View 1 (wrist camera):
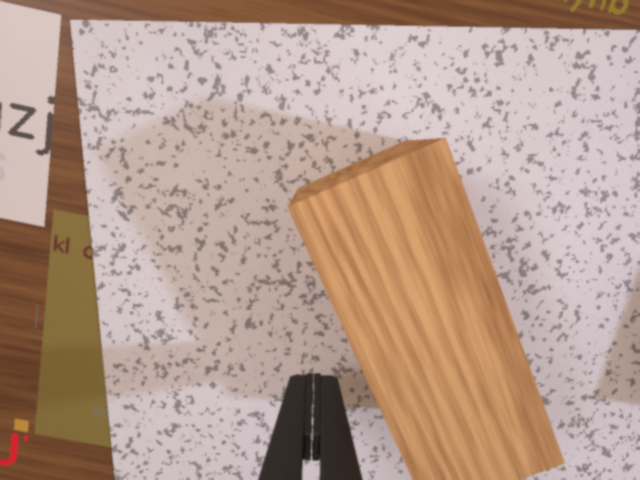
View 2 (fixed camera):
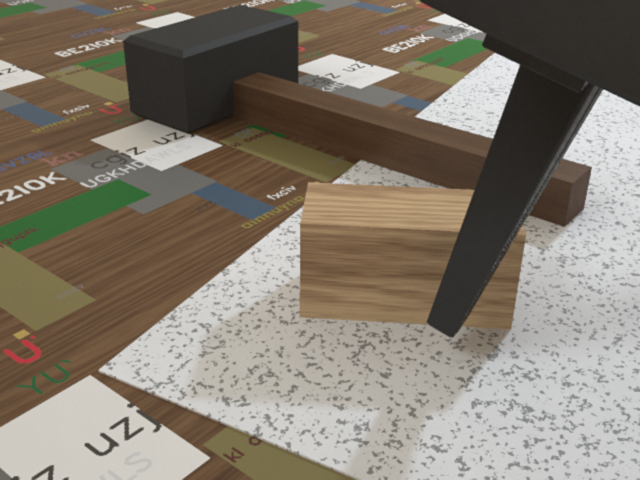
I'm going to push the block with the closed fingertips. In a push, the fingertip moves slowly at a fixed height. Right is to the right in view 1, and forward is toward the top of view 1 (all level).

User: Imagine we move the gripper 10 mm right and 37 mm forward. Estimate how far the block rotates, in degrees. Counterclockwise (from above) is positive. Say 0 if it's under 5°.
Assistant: -17
